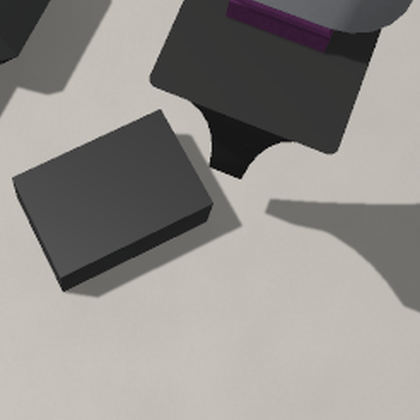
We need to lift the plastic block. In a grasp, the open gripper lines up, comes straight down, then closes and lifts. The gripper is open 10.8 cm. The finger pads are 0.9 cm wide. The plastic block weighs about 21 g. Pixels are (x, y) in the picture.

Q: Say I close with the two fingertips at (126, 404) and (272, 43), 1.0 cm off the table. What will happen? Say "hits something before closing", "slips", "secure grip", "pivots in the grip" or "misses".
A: slips
